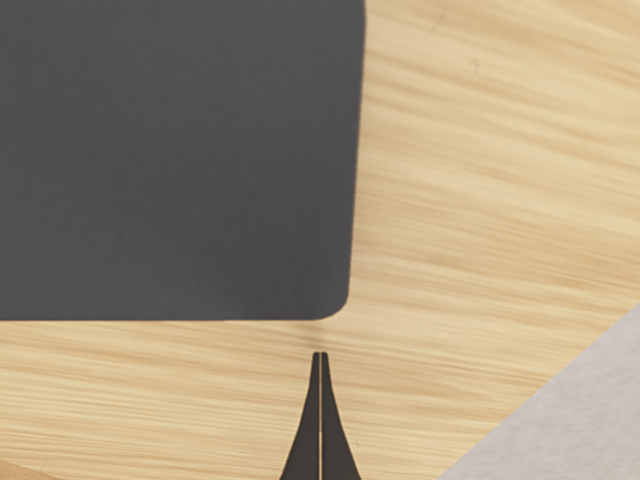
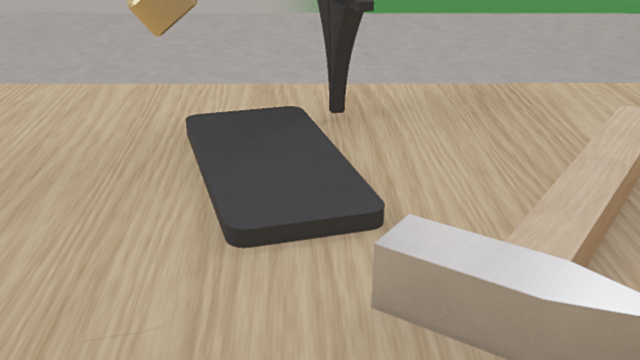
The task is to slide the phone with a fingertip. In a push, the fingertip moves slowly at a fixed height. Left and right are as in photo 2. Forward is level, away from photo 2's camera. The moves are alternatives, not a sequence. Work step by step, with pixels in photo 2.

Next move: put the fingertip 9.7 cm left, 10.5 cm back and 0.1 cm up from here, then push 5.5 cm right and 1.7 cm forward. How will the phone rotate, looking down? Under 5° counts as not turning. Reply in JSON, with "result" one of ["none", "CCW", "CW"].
Center of mass: (271, 163)
Path: (152, 176) to (262, 164)
Looking along the push, its line passes 0.1 cm right of the center of mass.
That leaves almost no lever to turn it.
Answer: {"result": "none"}

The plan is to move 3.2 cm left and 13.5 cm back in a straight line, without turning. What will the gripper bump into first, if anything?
Path of the gripper's tip: (336, 112) to (275, 205)
Height above the table: 0.4 cm to 0.4 cm
After 3.7 cm, a finger hits the phone at (316, 124).
Answer: The phone

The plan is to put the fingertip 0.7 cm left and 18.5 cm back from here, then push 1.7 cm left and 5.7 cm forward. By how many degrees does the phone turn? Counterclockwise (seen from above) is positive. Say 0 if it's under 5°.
Center of mass: (271, 163)
Path: (330, 259) to (292, 198)
The line of the push goes through the center of mass.
That leaves almost no lever to turn it.
Answer: 0

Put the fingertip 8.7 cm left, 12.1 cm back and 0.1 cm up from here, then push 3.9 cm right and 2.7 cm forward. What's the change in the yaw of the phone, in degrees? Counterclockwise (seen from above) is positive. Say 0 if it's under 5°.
Center of mass: (271, 163)
Path: (165, 189) to (249, 168)
Looking along the push, its line passes 0.1 cm right of the center of mass.
That leaves almost no lever to turn it.
Answer: 0
